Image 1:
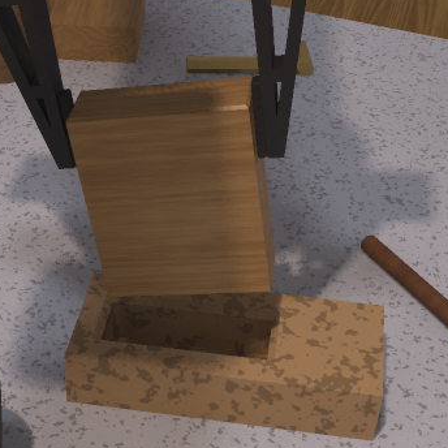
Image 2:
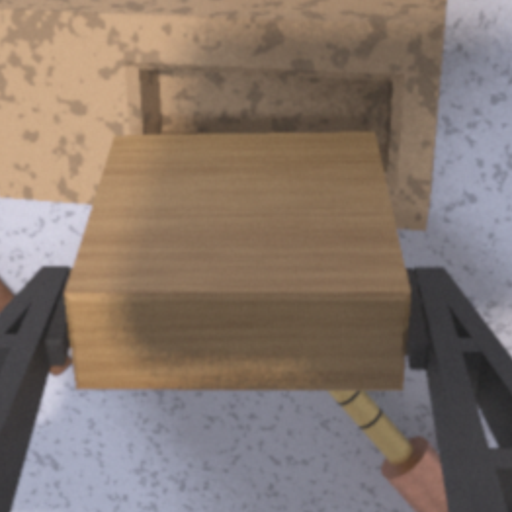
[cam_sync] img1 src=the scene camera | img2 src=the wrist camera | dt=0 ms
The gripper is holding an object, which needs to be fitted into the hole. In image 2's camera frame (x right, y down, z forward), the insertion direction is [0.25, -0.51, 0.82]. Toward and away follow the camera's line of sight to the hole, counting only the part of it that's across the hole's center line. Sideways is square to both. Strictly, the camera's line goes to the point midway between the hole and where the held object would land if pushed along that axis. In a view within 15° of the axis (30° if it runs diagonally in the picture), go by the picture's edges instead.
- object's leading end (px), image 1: (192,279)
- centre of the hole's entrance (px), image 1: (187,324)
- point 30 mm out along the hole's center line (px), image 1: (192,236)
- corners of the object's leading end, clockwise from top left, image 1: (122,267), (272,260), (268,292), (112,297)
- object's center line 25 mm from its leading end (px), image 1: (178,201)
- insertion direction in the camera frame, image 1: [-0.02, 0.73, 0.69]
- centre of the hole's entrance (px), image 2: (260,125)
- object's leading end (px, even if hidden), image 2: (244,173)
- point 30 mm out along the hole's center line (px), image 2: (224,197)
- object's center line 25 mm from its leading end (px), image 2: (241,240)
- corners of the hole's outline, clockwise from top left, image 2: (135,72), (392,84), (386,177), (141,161)
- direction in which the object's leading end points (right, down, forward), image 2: [0.06, -0.51, 0.86]
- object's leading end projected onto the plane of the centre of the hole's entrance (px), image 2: (259,142)
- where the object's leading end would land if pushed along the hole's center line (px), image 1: (190,317)
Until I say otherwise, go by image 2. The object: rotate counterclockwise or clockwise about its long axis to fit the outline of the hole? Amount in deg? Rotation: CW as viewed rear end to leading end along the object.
0°
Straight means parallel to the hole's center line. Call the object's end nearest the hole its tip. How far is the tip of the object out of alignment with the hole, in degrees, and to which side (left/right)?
9 degrees, left
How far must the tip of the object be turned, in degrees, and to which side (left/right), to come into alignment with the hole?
9 degrees, right
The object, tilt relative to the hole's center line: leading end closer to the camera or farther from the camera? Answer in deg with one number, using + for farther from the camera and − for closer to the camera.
5
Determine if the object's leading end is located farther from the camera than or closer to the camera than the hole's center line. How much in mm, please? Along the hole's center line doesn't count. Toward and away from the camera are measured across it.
3.4 mm farther
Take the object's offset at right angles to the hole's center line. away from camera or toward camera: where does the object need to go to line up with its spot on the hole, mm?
toward camera, 3.4 mm
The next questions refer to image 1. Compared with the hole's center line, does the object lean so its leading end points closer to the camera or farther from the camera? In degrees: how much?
1° closer
